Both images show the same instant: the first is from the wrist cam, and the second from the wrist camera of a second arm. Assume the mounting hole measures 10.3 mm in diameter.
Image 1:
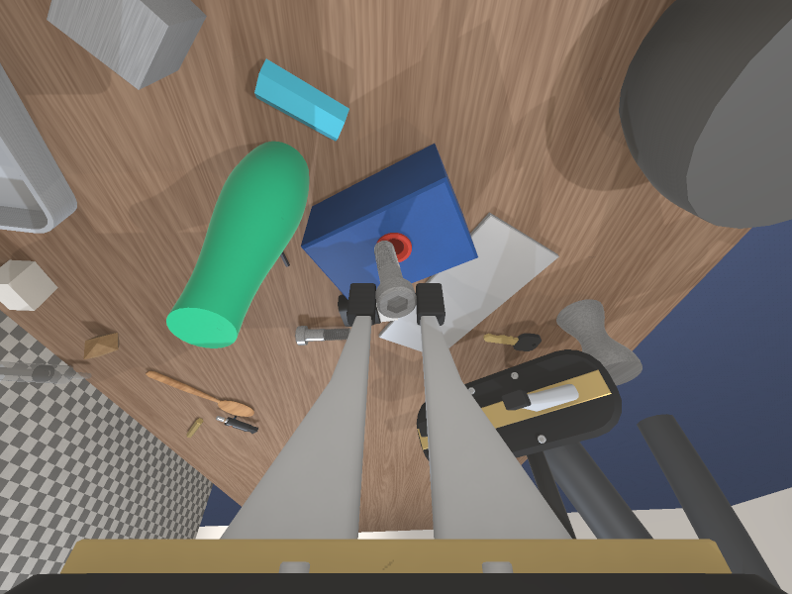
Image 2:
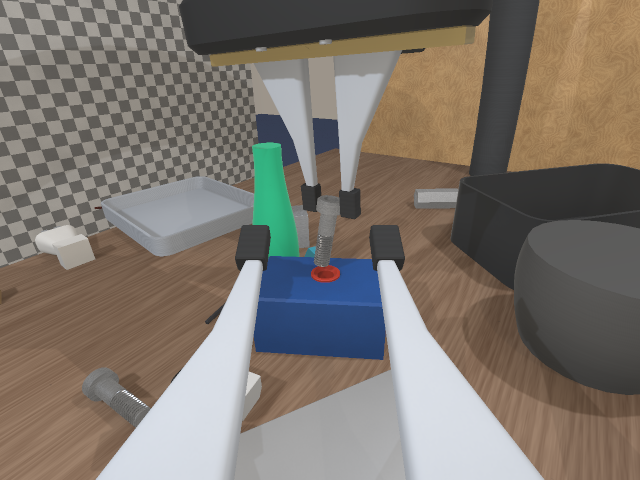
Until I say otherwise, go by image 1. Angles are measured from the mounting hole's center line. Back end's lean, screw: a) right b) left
a

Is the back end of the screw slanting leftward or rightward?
It slants rightward.

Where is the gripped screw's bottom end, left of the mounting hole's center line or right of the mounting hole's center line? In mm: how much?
Left, 4.8 mm

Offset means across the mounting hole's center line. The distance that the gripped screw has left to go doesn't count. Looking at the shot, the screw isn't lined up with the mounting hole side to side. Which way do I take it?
Right

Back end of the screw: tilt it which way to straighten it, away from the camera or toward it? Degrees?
Away from the camera, 7°
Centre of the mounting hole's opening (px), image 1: (393,249)
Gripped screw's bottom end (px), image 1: (384,249)
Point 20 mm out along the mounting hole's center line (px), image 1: (395,276)
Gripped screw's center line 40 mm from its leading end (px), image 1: (396,301)
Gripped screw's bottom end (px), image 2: (321,263)
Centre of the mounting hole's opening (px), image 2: (325,272)
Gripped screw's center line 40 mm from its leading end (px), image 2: (330,202)
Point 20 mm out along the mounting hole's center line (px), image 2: (324,243)
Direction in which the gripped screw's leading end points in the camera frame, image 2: [-0.13, 0.90, 0.42]
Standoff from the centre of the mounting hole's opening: 3.4 mm
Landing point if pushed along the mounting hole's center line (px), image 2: (321,267)
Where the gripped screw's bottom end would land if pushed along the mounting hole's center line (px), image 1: (383,244)
